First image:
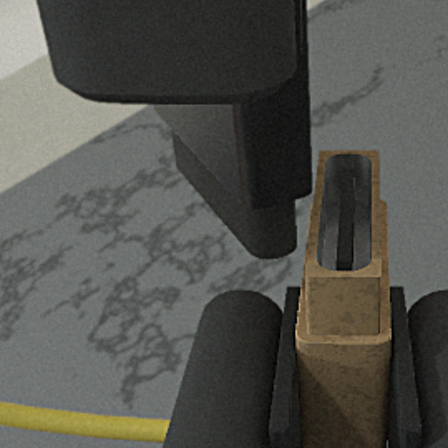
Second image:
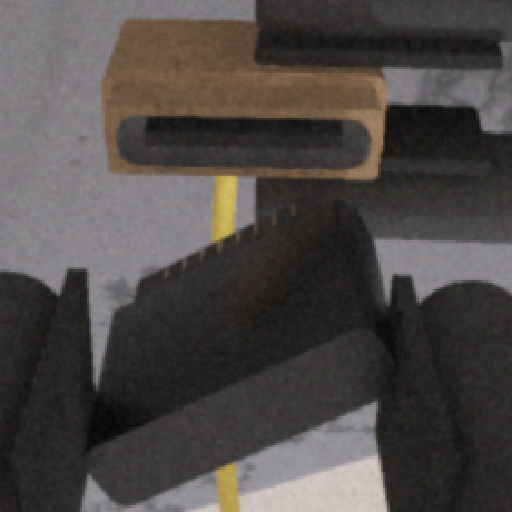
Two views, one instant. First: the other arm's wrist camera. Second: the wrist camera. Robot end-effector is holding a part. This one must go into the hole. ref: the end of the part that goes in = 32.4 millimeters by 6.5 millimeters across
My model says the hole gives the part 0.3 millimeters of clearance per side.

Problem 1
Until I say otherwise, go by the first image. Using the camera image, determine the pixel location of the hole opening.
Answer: (346, 205)
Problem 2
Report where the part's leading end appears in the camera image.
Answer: (232, 203)
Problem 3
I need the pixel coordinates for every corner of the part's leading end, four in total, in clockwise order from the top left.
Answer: (171, 162), (211, 153), (304, 251), (257, 264)
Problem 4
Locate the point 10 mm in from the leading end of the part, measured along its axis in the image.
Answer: (225, 134)
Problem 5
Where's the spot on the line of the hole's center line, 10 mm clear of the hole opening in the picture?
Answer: (346, 137)
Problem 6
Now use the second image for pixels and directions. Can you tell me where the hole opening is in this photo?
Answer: (243, 142)
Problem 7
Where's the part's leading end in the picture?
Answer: (240, 252)
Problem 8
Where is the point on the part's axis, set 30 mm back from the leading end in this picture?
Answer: (238, 378)
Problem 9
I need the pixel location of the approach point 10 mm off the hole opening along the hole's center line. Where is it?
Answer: (242, 174)
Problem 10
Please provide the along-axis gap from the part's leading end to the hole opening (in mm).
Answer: 0 mm
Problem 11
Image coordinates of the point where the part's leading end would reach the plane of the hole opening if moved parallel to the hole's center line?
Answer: (240, 251)
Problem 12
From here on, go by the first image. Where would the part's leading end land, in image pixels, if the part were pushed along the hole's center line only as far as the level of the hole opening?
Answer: (232, 204)
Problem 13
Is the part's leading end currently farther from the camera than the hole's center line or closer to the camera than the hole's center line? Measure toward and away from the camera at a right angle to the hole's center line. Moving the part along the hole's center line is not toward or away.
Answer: farther
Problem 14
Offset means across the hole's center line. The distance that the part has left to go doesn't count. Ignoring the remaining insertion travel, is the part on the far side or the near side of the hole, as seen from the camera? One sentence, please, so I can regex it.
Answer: It is on the far side.
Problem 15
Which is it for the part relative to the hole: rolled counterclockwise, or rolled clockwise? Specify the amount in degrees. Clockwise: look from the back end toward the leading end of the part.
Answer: counterclockwise, 30°
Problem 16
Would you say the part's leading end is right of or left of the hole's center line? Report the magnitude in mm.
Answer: left, 16 mm
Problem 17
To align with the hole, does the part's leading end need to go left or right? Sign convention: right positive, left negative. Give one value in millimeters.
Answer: 16
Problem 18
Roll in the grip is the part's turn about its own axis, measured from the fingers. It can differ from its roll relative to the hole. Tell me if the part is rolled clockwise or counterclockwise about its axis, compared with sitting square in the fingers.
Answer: counterclockwise
